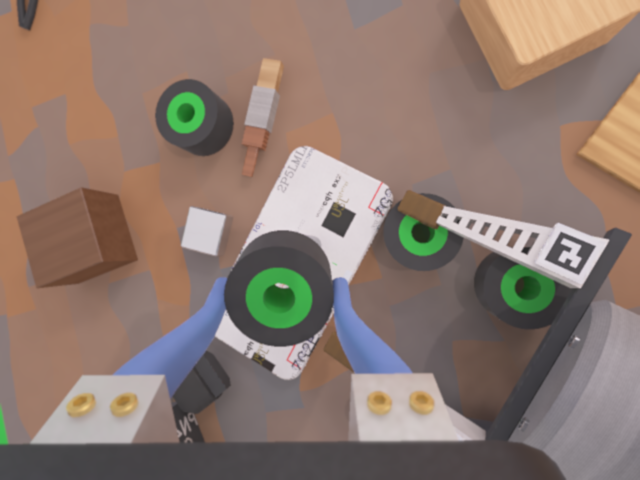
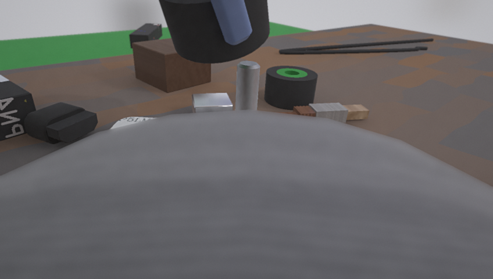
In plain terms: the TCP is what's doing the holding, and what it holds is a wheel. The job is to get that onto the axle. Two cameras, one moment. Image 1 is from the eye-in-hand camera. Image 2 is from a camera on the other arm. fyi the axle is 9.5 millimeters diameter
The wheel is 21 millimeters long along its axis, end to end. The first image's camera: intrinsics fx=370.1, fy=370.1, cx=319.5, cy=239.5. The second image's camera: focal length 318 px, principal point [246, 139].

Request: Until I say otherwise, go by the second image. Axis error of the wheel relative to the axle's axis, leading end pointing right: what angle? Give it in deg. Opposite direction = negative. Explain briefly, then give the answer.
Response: Leading end at [222, 37]
10 mm back along its center line: [216, 11]
If it were straight, that would be at [222, 8]
The difference has a component of 5.4 px left
At about 2.82 px/mm, that's 5.4 / 2.82 = 1.9 mm
Its tail end leans asin(1.9 / 10) = 11° that way, so its leading end points right
Answer: 11
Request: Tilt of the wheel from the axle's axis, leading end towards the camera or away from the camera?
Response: away
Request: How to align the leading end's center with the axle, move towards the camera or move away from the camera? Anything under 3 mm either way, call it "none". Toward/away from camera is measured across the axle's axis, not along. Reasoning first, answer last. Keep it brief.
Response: The second image: leading end at [222, 37], axle at [248, 63]
The first image: leading end at [284, 274], axle at [291, 243]
Let g be the gap along the axis, d the offset away from the second image's camera, and s the offset to the right in the second image
s ≈ -10.7 mm
In the second image it looks 8.9 mm out along the axis: 0.97 g + 0.26 d + 0.01 s = 8.9
In the first image it looks 1.9 mm out along the axis: 0.27 g + 0.89 d - 0.37 s = 1.9
Solving: g = 10.8 mm, d = -5.6 mm
Answer: away
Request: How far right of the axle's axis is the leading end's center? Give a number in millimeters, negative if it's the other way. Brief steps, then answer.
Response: Leading end at [222, 37], axle at [248, 63]
Gap along the axis ≈ 10.7 mm
Pushed straight on, it lands at [221, 65]
Its miss has a component of 26.9 px left
Scale that way ≈ 2.51 px/mm
Offset = 26.9 / 2.51 = 10.7 mm
Answer: -10.7
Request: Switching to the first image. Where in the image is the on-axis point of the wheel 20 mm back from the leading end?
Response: [279, 297]
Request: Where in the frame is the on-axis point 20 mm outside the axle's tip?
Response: [276, 242]
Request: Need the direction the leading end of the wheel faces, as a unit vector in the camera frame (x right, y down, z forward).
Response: [-0.01, -0.28, 0.96]
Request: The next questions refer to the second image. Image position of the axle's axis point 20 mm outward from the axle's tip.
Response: [251, 10]
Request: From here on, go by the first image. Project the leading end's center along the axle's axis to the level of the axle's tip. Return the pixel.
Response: [291, 273]
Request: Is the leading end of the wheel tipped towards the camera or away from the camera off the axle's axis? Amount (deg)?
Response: away, 10°
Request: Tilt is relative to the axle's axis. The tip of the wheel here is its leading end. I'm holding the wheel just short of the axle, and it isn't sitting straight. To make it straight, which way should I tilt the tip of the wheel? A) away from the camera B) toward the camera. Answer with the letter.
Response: B
